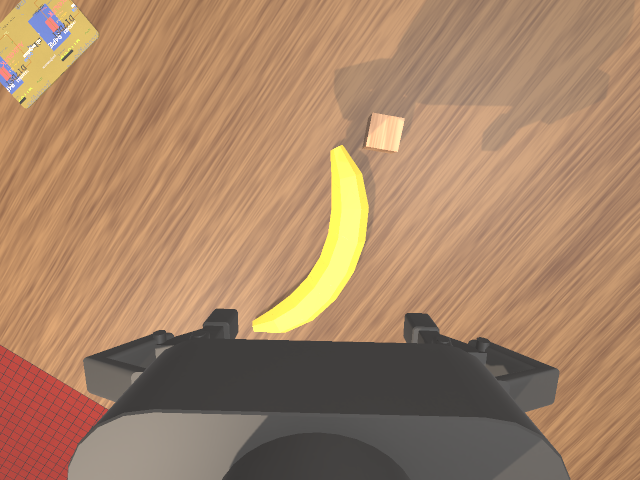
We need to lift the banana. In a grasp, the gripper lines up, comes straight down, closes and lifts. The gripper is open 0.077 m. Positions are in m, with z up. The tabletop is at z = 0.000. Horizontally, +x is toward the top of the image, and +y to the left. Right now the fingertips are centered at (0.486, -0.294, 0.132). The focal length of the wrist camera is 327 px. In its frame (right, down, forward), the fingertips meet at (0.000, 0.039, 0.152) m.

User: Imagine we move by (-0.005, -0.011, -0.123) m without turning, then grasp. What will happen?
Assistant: It's held firmly, and lifts cleanly.

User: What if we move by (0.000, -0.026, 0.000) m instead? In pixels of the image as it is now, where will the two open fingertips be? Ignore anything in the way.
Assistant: (294, 321) and (460, 325)

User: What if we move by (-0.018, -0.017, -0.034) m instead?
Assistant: (283, 324) and (417, 327)

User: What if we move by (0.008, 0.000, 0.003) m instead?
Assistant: (236, 308) and (405, 311)

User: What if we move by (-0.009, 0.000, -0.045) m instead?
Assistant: (258, 302) and (385, 305)

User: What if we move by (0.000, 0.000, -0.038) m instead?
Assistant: (255, 292) and (387, 295)

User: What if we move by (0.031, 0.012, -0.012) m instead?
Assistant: (217, 251) and (376, 255)

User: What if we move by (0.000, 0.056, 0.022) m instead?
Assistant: (85, 345) and (276, 349)

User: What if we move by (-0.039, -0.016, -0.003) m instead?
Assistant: (275, 391) and (430, 395)
